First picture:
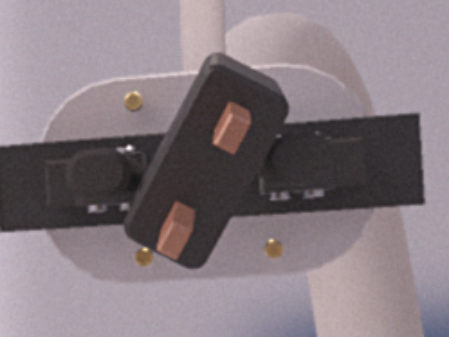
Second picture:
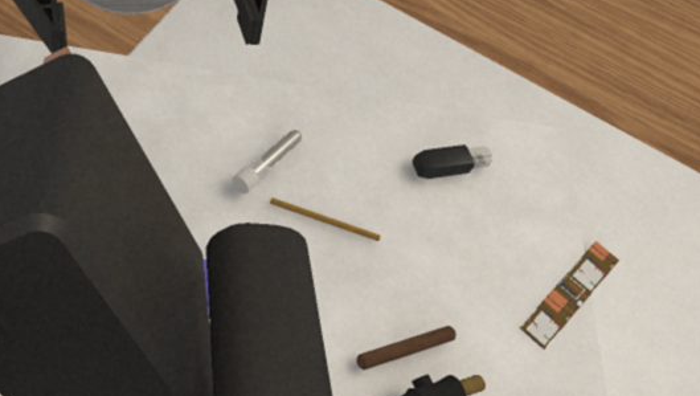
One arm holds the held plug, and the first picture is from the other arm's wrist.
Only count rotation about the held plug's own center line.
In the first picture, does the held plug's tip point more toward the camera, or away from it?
toward
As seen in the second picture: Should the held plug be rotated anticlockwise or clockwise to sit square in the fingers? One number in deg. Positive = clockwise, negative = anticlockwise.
31.7
